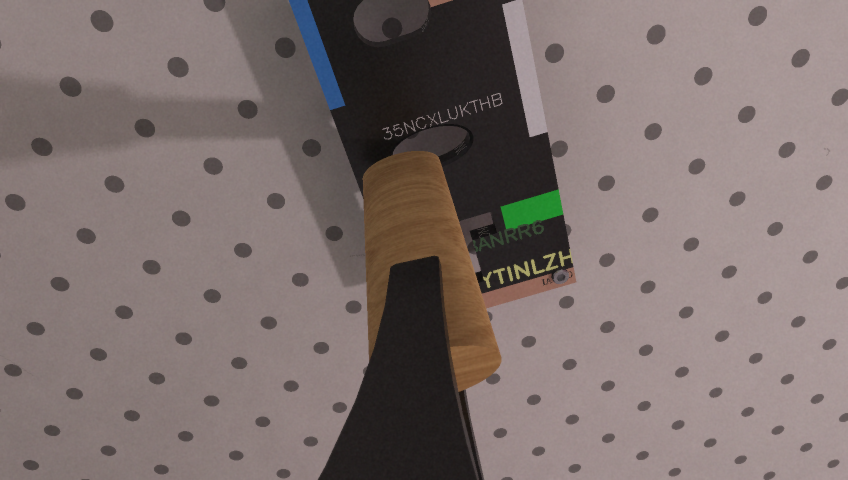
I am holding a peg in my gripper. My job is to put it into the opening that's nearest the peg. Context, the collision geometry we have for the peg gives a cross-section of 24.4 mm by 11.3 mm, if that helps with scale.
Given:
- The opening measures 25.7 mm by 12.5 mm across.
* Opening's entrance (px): [431, 148]
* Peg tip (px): [401, 170]
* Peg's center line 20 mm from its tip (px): [406, 199]
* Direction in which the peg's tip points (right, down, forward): [-0.10, -0.49, 0.86]
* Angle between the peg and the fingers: 6°
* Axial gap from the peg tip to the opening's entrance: 9.4 mm
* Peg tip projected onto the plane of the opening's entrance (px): [399, 158]
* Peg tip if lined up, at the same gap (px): [434, 159]

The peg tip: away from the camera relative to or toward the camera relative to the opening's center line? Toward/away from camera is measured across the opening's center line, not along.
Away

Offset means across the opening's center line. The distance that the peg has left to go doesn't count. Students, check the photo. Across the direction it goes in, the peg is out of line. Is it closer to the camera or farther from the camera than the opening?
Farther

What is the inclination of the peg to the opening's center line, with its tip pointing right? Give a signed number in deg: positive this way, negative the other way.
0

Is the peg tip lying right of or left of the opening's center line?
Left

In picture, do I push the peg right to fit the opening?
Yes
